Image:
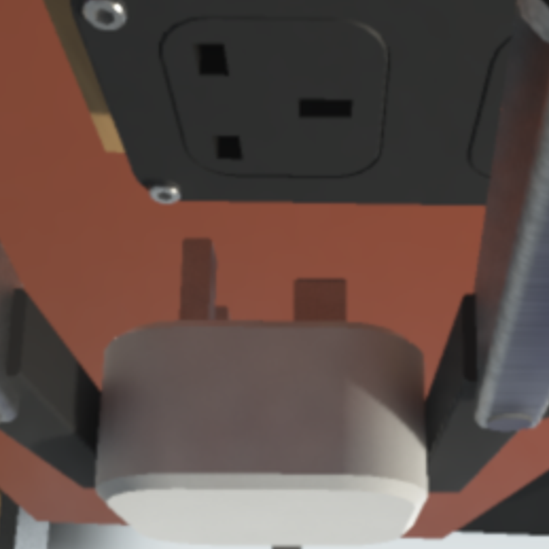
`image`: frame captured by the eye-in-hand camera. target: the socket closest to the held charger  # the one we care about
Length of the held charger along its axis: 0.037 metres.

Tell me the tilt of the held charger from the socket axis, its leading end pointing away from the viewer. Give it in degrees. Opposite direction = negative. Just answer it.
0

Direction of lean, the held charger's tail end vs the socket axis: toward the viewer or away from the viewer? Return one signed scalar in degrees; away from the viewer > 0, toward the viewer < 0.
0

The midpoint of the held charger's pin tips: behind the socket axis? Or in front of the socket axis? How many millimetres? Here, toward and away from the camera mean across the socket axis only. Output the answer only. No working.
0.0 mm
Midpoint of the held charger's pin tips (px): (271, 283)
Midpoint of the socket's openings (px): (278, 107)
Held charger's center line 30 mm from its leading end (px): (267, 472)
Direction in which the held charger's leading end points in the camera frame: [0.01, -0.98, 0.22]
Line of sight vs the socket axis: 54°
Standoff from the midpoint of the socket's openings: 30.5 mm
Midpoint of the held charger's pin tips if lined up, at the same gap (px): (271, 283)
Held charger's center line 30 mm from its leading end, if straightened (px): (263, 472)
